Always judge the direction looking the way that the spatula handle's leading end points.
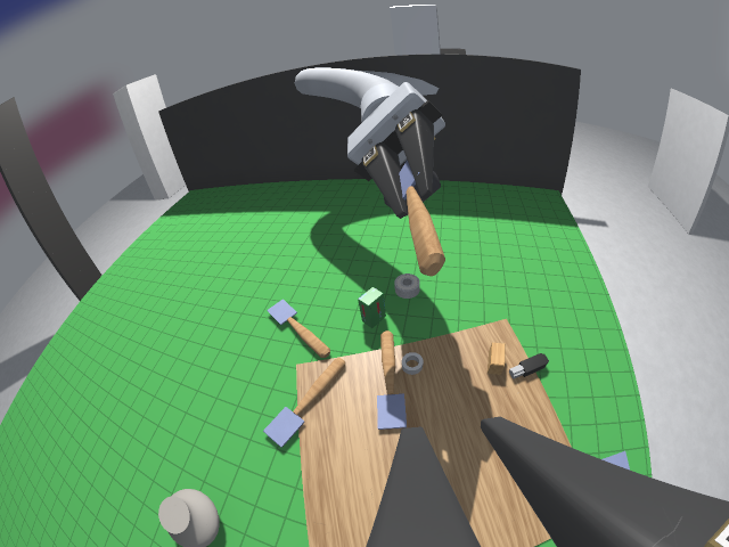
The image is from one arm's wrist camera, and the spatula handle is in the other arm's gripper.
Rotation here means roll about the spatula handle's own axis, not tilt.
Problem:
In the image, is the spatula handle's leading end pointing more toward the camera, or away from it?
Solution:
toward
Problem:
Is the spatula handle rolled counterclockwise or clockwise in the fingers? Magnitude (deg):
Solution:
clockwise, 16°
